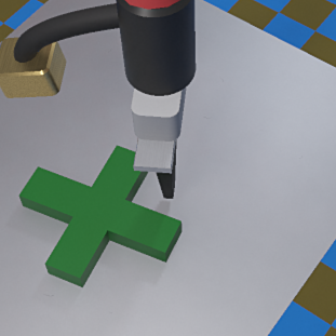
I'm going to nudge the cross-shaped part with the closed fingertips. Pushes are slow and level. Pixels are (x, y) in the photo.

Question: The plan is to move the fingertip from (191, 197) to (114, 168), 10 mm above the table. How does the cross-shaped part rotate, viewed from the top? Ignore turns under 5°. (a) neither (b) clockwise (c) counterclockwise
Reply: c

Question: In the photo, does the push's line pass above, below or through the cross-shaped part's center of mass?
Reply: Above it

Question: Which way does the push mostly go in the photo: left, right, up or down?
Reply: left
